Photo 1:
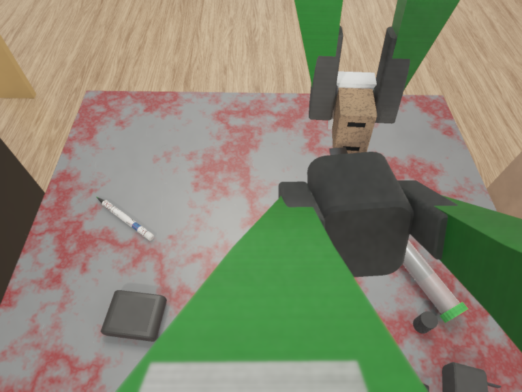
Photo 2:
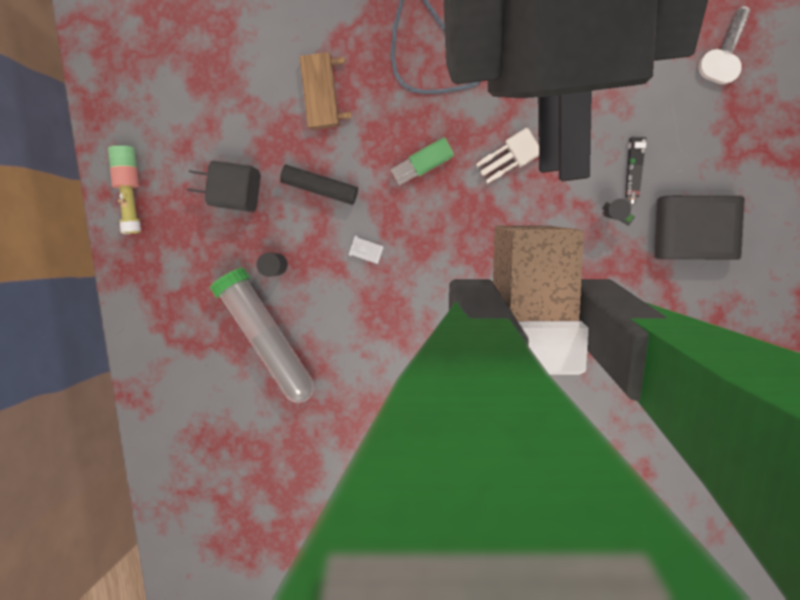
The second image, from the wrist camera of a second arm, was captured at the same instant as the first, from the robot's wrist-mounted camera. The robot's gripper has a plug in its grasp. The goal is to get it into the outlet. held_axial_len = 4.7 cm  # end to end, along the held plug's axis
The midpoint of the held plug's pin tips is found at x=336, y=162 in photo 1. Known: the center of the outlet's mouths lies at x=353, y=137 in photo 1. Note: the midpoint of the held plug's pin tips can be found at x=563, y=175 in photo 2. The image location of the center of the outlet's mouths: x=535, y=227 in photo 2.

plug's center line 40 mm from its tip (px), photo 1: x=358, y=230
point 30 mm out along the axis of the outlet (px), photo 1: x=358, y=191
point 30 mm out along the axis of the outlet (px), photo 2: x=541, y=83
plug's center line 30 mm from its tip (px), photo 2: x=563, y=26
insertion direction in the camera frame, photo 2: [0.00, 0.99, 0.17]
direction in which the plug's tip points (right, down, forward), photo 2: [0.11, 0.92, 0.37]
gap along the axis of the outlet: 11.4 mm
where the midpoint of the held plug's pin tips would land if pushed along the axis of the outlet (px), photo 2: x=560, y=226
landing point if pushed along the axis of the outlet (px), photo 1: x=335, y=143
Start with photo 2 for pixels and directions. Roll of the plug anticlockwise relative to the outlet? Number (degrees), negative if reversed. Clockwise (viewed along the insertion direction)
5.1
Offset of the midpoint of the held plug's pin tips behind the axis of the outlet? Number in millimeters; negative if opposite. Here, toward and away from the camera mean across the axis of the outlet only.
5.7
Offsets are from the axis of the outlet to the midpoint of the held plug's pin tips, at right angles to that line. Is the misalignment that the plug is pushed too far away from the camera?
Yes
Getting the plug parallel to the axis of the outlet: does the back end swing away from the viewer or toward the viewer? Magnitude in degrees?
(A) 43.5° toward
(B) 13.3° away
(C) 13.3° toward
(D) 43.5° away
B
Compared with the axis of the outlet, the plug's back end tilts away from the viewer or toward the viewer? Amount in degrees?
toward, 13.3°
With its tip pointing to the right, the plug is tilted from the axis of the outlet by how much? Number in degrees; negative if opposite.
3.0
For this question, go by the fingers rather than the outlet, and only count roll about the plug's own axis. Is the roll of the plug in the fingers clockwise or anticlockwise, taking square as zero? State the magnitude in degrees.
anticlockwise, 5.1°
